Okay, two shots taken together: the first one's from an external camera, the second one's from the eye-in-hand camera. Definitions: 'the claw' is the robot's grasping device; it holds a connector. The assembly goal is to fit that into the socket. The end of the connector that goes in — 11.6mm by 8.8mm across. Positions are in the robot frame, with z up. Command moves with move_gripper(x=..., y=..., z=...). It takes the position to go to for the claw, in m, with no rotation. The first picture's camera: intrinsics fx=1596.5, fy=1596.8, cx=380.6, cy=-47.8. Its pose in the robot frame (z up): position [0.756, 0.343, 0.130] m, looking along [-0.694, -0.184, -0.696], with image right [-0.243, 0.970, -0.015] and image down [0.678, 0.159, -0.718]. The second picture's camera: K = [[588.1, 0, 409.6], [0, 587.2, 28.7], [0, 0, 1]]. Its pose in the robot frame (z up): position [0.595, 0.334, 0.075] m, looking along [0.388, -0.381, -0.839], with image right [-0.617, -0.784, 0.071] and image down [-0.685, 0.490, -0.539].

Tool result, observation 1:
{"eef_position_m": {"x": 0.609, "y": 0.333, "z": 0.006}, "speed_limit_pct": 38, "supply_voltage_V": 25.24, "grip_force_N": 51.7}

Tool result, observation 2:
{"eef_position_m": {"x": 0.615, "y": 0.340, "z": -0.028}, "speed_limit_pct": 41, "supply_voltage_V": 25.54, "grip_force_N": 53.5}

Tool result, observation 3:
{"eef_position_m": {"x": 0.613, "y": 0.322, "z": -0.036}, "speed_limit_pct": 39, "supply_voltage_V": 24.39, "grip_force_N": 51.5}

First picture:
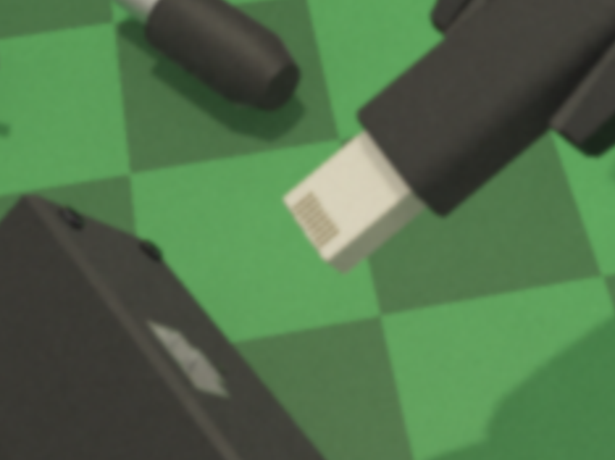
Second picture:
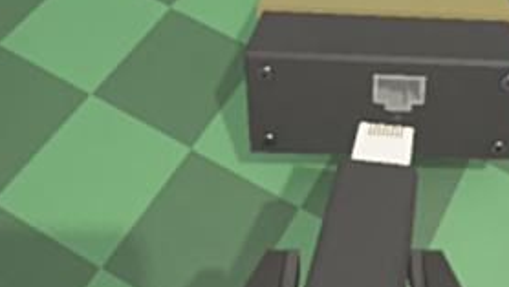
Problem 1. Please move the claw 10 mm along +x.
move_gripper(x=0.623, y=0.322, z=-0.036)

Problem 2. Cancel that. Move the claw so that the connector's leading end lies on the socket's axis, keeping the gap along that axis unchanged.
move_gripper(x=0.610, y=0.320, z=-0.038)

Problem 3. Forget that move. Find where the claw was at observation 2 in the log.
{"x": 0.615, "y": 0.340, "z": -0.028}

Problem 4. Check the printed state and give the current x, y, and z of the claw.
{"x": 0.613, "y": 0.322, "z": -0.036}
